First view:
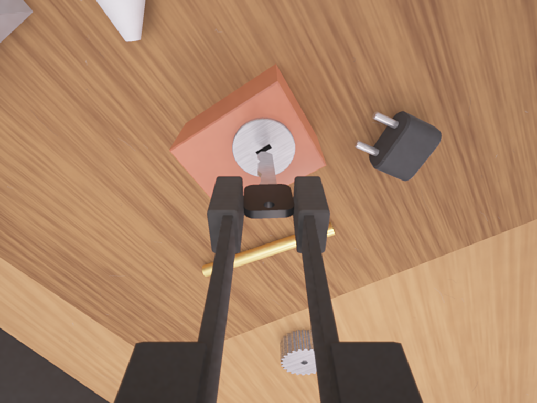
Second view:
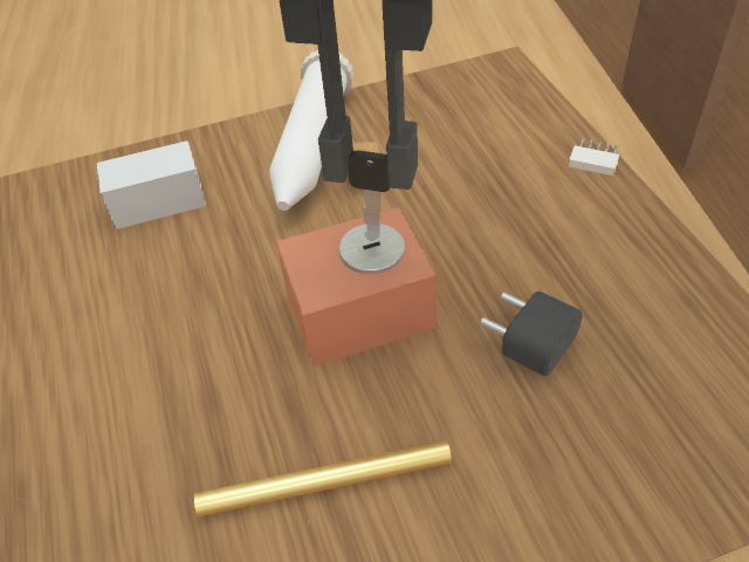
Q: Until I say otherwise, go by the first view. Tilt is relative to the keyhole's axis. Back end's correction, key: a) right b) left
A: b

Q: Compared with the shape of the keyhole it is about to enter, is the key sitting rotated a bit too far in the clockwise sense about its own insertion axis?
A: Yes
